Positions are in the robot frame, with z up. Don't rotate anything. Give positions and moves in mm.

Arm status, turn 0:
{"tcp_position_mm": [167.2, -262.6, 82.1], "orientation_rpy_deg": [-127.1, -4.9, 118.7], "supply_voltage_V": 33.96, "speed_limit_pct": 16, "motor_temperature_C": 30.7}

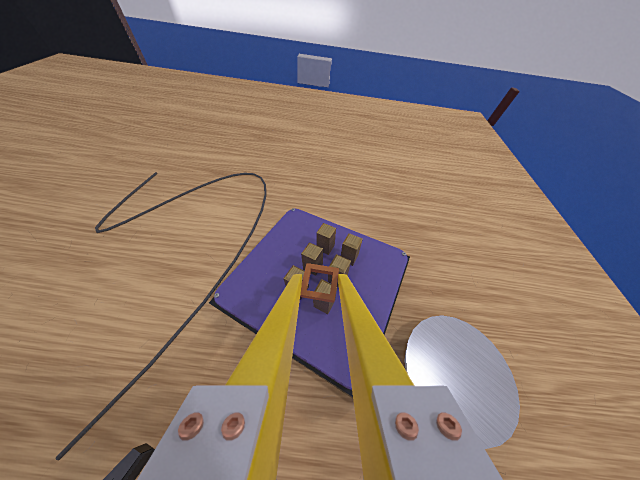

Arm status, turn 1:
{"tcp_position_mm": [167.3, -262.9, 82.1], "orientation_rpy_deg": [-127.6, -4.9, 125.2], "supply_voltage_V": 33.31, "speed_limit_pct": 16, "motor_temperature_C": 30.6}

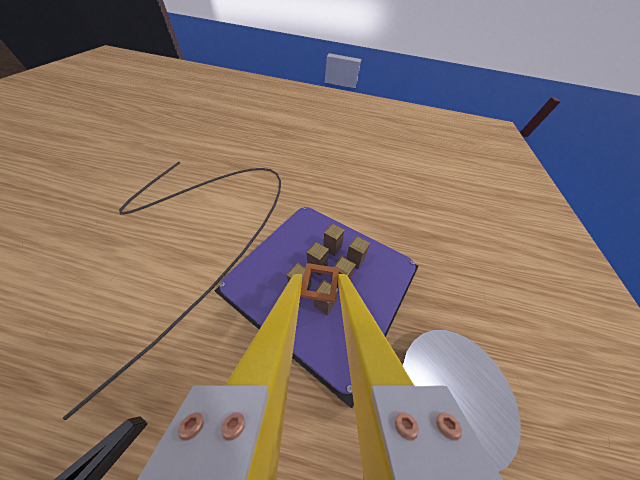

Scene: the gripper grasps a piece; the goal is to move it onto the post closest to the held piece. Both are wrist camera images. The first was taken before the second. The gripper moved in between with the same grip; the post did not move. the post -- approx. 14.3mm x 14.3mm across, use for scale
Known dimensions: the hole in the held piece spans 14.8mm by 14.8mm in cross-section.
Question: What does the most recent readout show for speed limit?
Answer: 16%
